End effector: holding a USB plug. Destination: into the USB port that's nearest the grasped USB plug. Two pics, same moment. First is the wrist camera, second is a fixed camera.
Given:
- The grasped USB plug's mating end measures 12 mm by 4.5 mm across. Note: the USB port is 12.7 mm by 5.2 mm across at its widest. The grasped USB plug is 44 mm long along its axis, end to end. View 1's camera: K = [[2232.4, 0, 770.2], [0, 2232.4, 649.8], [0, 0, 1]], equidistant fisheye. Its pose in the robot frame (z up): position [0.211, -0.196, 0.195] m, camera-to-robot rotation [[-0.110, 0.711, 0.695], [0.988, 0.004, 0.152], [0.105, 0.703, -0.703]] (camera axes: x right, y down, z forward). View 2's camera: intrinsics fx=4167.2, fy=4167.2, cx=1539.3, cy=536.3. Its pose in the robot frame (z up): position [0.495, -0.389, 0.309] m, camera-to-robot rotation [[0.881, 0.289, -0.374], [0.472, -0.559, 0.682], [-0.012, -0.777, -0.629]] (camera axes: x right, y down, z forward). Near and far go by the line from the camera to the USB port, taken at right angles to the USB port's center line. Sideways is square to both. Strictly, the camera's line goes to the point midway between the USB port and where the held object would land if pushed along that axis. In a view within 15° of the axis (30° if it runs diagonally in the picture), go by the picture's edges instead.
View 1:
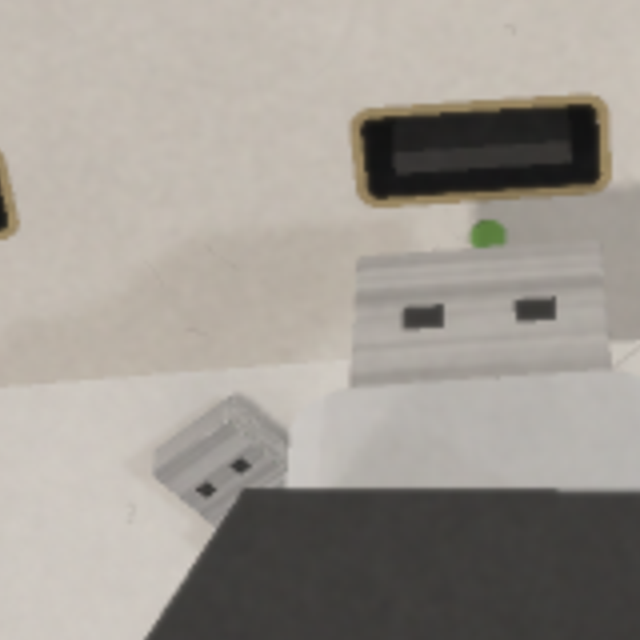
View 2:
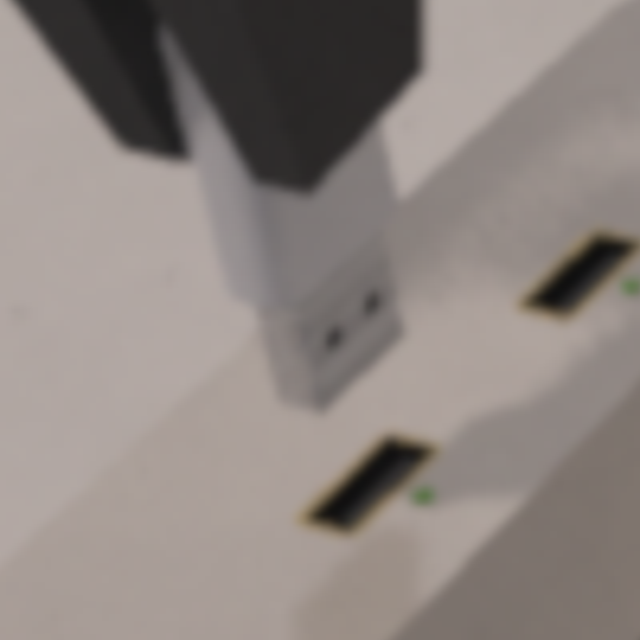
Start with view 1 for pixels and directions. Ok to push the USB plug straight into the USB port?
Yes. It's lined up and straight, so slide it straight in.
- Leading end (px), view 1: (481, 282)
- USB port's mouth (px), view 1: (481, 151)
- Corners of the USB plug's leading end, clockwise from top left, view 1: (356, 253), (600, 236), (604, 310), (365, 327)
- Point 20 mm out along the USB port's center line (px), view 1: (483, 378)
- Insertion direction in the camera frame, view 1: [-0.11, -0.70, 0.70]
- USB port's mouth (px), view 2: (369, 484)
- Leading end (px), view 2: (343, 370)
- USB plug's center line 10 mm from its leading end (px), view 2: (319, 271)
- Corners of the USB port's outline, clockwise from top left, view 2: (298, 520), (387, 434), (438, 448), (351, 535)
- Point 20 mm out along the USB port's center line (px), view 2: (323, 291)
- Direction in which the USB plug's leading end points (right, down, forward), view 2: [0.01, 0.78, 0.63]
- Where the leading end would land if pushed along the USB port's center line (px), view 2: (370, 484)
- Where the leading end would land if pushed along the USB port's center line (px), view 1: (480, 153)
